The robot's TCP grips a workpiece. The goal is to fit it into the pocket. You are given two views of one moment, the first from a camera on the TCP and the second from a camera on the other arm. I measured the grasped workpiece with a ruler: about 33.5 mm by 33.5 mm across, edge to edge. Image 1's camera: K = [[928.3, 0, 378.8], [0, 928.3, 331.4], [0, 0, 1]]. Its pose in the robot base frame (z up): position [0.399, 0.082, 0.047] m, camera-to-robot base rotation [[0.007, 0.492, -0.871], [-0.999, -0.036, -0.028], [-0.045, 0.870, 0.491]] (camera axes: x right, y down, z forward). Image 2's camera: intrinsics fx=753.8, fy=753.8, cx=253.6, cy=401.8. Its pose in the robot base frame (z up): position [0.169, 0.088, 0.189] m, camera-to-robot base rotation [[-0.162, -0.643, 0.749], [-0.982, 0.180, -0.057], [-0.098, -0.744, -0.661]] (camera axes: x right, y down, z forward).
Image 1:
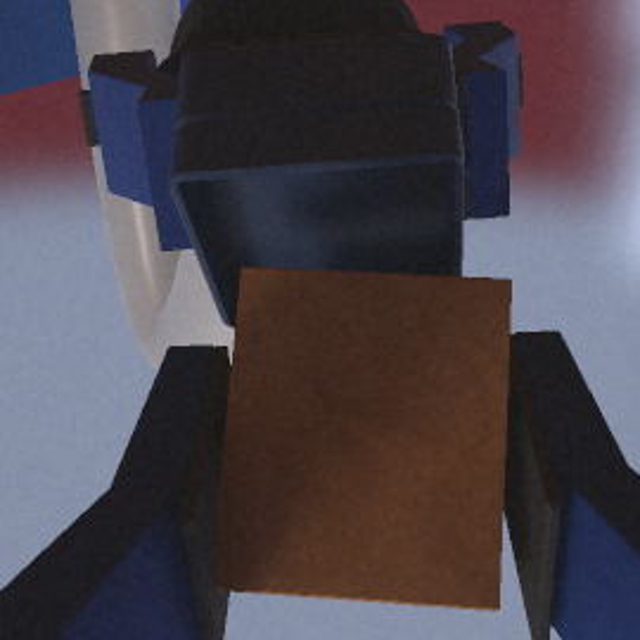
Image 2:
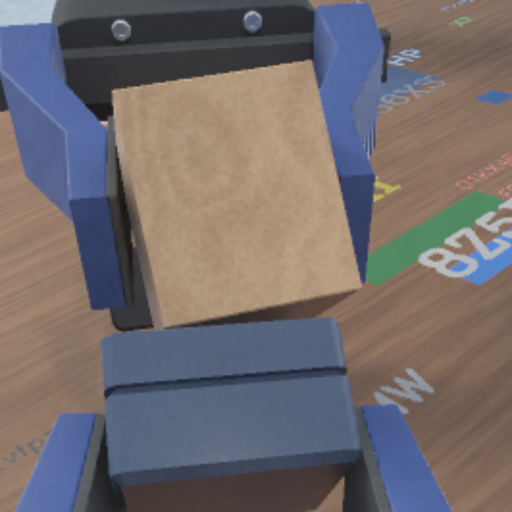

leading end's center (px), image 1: [383, 304]
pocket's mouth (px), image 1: [330, 254]
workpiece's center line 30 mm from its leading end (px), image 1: [368, 521]
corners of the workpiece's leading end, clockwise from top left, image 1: [241, 265], [512, 278], [496, 335], [285, 324]
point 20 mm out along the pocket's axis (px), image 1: [332, 375]
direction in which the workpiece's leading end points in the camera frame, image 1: [0.07, -0.98, 0.21]
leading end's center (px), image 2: [250, 322]
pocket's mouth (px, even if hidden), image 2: [216, 370]
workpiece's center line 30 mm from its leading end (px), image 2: [215, 164]
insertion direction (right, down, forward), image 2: [0.13, 0.93, -0.33]
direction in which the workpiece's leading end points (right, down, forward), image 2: [0.22, 0.98, 0.00]
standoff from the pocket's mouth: 8.6 mm
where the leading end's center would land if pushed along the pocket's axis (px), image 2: [256, 365]
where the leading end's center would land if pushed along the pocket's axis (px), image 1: [380, 254]

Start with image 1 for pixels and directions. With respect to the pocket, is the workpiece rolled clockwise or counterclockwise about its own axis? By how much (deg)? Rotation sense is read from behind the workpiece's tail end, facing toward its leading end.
0°

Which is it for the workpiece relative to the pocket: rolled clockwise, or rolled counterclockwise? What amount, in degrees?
0°

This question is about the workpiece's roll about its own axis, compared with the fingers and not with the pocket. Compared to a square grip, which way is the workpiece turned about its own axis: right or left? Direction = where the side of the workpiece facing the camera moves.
left

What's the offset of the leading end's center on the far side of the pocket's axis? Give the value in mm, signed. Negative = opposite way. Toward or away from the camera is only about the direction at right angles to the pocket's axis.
0.6

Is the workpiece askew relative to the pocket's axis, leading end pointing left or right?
right

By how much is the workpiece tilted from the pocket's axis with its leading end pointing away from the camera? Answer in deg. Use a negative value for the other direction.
-19

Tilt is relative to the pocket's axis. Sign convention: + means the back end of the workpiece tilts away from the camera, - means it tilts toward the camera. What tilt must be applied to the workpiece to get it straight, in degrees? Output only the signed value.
-19

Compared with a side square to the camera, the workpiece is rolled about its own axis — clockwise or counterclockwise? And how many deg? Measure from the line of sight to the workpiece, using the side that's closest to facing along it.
counterclockwise, 4°
